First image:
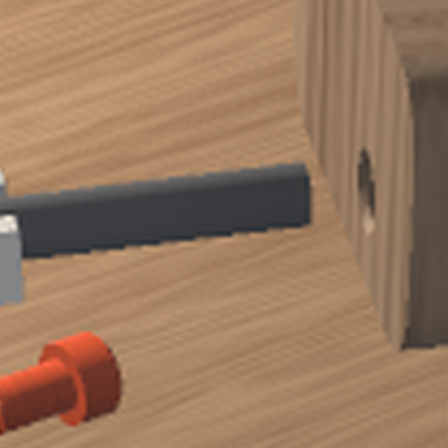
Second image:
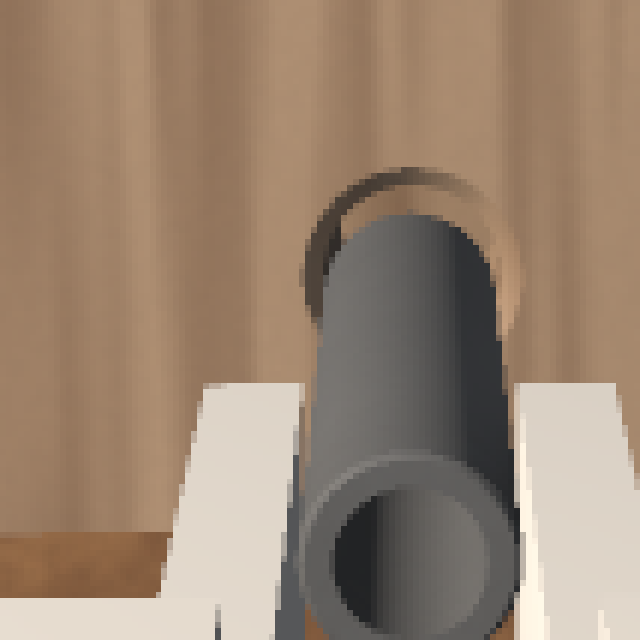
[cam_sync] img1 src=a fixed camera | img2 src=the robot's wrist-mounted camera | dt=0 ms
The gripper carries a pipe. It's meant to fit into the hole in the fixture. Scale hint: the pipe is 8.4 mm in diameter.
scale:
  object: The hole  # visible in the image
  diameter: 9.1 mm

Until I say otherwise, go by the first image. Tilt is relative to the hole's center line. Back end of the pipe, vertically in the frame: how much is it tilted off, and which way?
2.5°, down
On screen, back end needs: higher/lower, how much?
Higher, 2.5°
